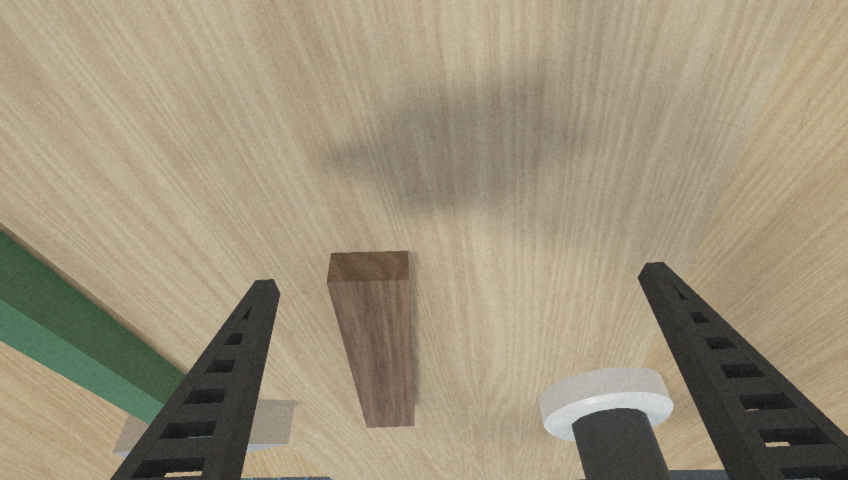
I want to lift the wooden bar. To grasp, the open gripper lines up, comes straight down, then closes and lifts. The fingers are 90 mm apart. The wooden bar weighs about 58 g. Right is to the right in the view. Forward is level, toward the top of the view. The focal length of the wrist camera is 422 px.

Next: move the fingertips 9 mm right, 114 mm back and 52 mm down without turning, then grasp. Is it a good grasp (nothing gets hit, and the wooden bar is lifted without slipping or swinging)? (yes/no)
no
